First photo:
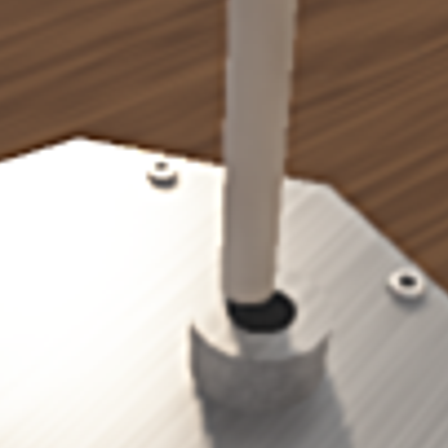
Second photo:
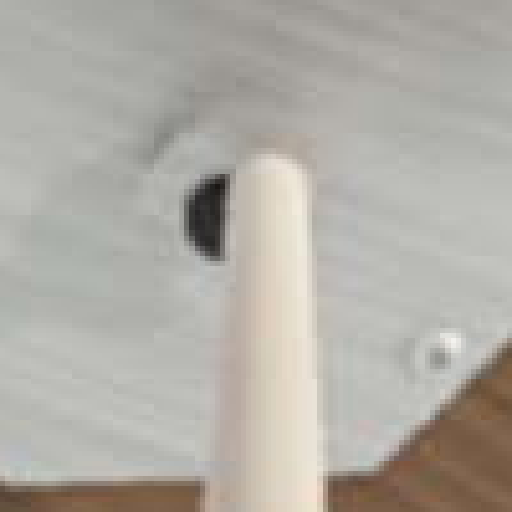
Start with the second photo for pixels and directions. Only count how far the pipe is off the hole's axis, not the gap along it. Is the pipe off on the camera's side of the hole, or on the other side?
the camera's side
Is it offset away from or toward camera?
Toward
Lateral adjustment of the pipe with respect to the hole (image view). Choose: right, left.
Left
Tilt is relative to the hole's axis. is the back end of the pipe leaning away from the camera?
no
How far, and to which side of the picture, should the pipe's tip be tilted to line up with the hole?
2° to the right
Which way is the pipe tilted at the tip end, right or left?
Left
